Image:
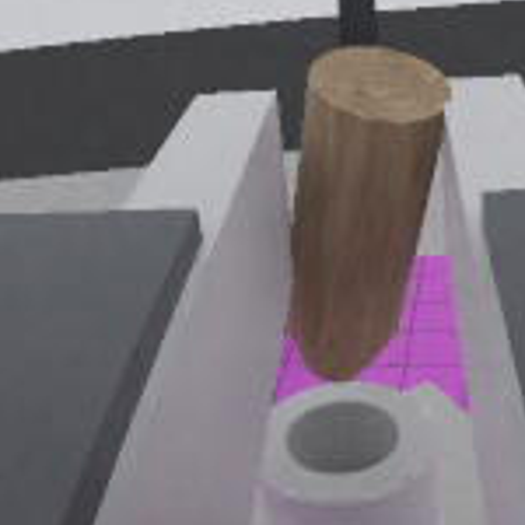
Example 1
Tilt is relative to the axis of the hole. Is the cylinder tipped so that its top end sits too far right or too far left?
right
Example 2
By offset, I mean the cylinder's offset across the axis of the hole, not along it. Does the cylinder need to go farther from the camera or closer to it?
Closer to the camera, by 5.0 mm.
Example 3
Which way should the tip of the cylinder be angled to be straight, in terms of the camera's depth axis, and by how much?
Toward the camera, 15°
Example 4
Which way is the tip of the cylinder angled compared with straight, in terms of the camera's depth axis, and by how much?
Away from the camera, 15°
